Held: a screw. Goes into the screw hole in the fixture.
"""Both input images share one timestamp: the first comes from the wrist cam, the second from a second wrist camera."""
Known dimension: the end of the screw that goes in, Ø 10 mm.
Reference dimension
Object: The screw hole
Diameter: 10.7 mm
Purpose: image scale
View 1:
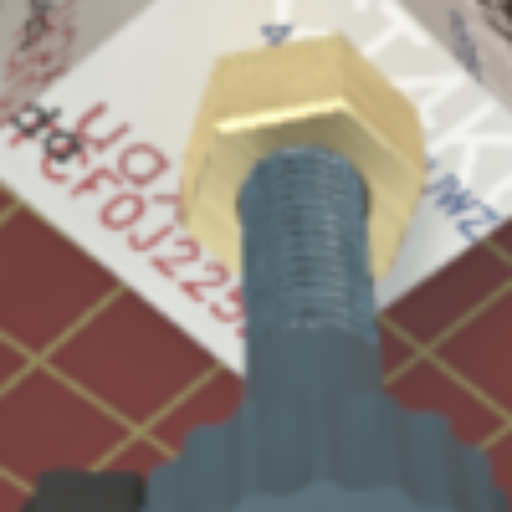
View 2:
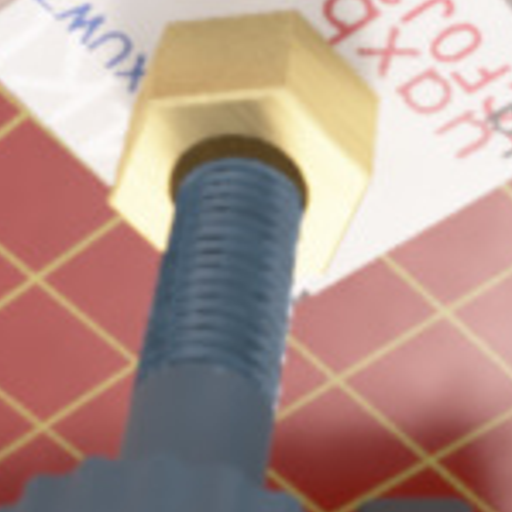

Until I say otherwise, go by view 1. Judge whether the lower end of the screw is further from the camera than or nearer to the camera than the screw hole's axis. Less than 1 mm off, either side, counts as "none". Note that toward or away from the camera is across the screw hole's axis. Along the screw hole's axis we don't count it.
nearer
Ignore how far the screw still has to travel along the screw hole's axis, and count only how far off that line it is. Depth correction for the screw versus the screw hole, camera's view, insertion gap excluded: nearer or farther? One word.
farther
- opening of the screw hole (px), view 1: (304, 205)
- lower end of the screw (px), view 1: (302, 194)
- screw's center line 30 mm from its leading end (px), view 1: (317, 446)
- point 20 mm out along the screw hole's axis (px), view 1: (310, 365)
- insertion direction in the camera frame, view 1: [-0.06, -0.57, 0.82]
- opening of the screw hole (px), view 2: (238, 192)
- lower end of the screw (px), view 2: (240, 207)
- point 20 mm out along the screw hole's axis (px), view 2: (207, 374)
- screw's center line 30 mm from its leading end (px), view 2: (186, 496)
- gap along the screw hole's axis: 0 mm
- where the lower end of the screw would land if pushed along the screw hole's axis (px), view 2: (240, 206)
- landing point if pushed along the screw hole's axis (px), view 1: (302, 192)
